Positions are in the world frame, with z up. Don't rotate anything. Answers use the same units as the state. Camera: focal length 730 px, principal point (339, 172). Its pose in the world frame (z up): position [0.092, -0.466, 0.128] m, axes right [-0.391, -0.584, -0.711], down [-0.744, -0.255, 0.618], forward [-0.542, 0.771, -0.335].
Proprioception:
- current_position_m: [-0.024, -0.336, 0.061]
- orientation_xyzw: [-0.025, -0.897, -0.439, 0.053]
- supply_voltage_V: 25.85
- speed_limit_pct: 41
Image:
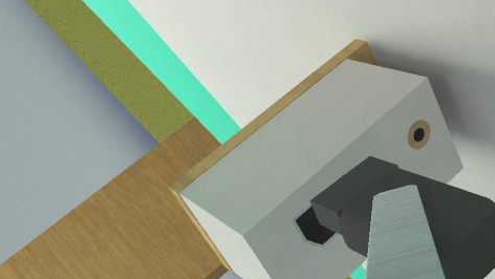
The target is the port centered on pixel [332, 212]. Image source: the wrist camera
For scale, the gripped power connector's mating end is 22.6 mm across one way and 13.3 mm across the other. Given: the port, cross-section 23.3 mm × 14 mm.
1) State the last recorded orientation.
[-0.025, -0.897, -0.439, 0.053]
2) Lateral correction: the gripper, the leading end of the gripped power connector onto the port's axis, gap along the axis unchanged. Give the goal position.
[-0.038, -0.336, 0.060]
